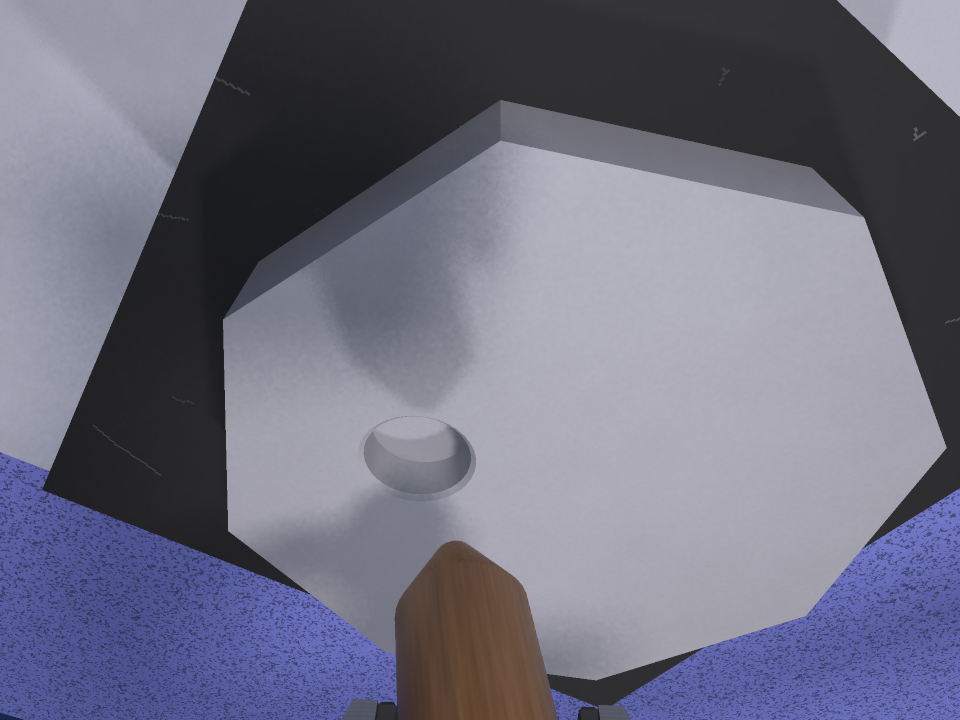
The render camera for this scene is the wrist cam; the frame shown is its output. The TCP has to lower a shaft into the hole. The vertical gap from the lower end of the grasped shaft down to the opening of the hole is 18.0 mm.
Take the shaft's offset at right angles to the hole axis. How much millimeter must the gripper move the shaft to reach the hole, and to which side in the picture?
7 mm to the left

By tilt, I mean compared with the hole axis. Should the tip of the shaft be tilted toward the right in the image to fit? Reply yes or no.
yes

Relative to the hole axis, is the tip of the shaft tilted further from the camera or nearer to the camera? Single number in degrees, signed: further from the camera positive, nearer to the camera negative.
9

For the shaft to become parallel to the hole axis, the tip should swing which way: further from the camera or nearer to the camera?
nearer
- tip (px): (454, 555)
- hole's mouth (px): (416, 460)
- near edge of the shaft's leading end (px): (455, 540)
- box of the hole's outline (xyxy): [363, 420, 470, 497]
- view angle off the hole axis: 45 deg
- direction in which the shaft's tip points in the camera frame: [-0.13, -0.46, 0.88]
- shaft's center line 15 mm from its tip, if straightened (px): (447, 655)
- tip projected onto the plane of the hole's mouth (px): (460, 464)
